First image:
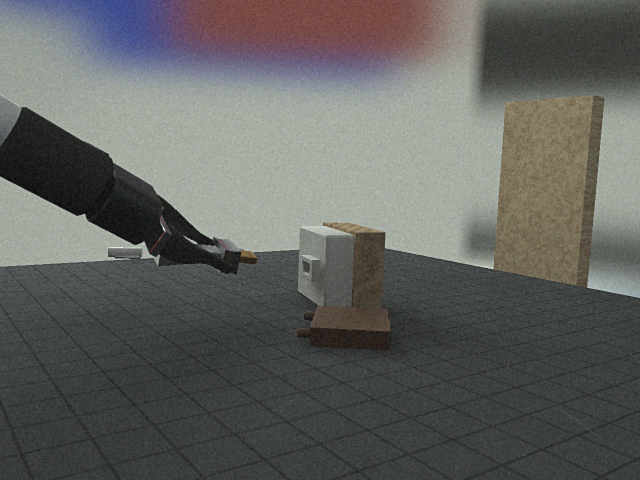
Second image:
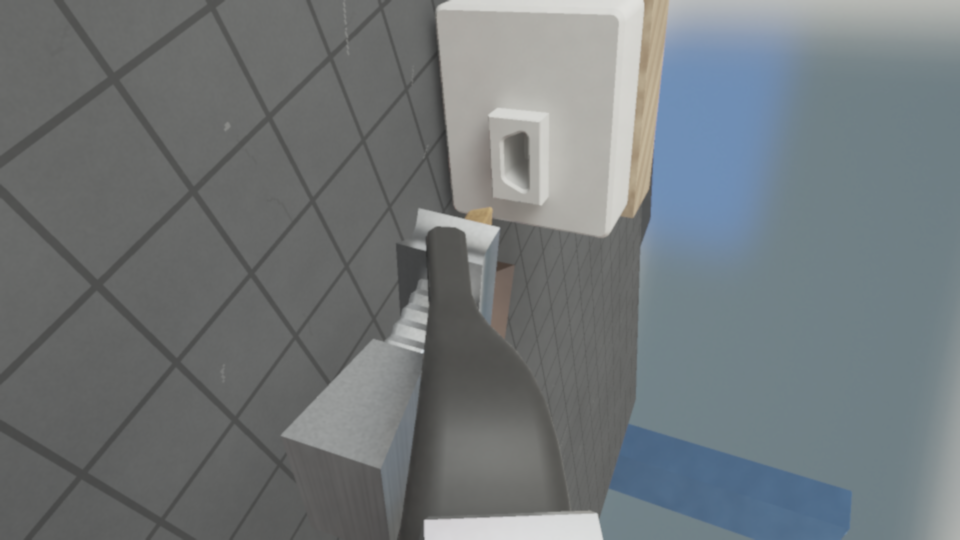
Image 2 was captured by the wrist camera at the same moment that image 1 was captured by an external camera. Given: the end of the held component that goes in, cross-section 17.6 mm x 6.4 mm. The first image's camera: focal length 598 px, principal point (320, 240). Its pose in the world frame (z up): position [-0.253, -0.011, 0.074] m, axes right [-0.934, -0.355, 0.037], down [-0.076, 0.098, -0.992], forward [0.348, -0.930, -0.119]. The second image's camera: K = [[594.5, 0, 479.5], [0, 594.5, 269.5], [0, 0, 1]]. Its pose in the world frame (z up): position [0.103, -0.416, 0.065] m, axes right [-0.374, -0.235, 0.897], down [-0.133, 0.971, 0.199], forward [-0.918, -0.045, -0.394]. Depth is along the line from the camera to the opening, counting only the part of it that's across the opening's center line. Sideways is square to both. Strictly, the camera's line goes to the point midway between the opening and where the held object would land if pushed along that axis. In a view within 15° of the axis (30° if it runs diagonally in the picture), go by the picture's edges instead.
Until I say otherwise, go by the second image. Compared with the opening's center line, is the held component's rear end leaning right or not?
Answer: Yes
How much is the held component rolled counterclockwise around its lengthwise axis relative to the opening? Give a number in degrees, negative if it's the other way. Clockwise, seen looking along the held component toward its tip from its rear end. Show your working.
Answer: Across its tip, its midline runs from (468, 228) to (490, 233)
Matched to the opening, that would run from (468, 229) to (490, 231)
So it's rolled about 9° clockwise
Final answer: -9
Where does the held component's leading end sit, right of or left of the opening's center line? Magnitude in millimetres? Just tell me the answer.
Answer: Right, 6.6 mm
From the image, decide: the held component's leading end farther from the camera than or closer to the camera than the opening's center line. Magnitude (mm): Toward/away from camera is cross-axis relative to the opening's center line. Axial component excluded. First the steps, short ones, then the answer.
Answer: The second image: tip at (479, 230), opening at (514, 161)
The first image: tip at (253, 258), opening at (306, 268)
Let g be the gap along the axis, d the offset away from the second image's camera, and s the offset to the right in the second image
s ≈ 6.6 mm
In the second image it looks 18.9 mm out along the axis: 0.54 g + 0.84 d - 0.03 s = 18.9
In the first image it looks 41.4 mm out along the axis: 0.95 g - 0.19 d - 0.24 s = 41.4
Solving: g = 44.1 mm, d = -5.6 mm
Final answer: Closer, 5.6 mm
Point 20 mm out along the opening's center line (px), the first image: (282, 268)
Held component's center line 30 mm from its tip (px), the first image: (217, 254)
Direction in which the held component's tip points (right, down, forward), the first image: [0.88, 0.11, 0.46]
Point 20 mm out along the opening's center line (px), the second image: (488, 187)
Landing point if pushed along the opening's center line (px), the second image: (540, 165)
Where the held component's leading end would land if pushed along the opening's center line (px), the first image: (306, 257)
